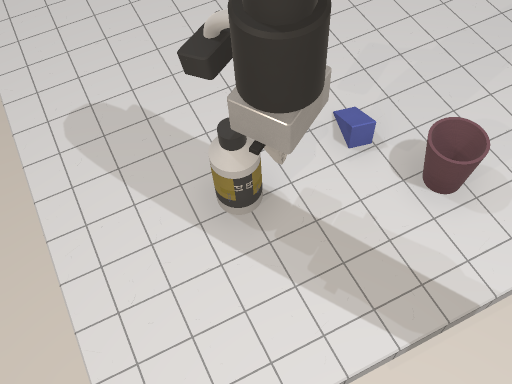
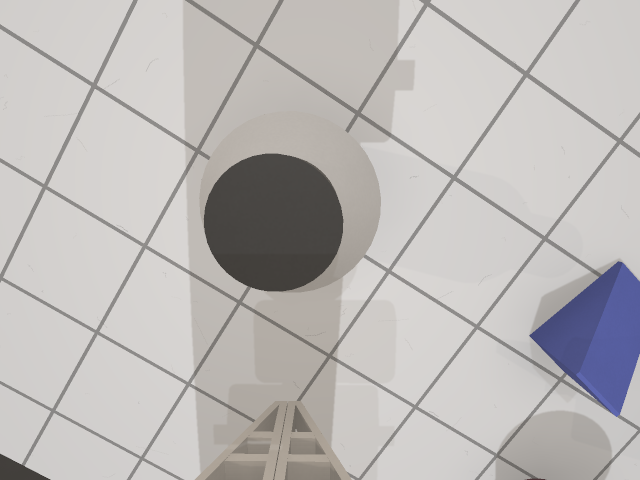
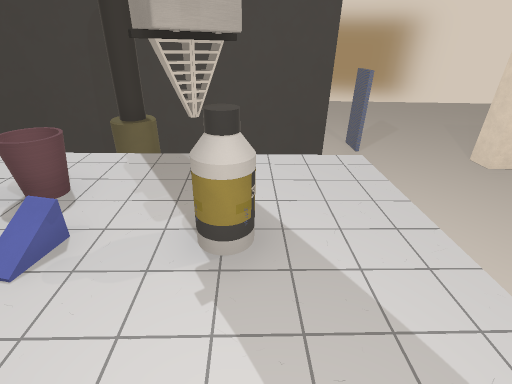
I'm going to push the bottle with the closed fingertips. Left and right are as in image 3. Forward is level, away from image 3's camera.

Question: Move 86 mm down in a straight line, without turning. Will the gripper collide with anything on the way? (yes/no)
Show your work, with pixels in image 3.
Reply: Path of the gripper's tip: [193, 116] to [200, 198]
Height above the table: 102 mm to 16 mm
After 79 mm, the body of the gripper hits the bottle at [229, 111].
Answer: yes
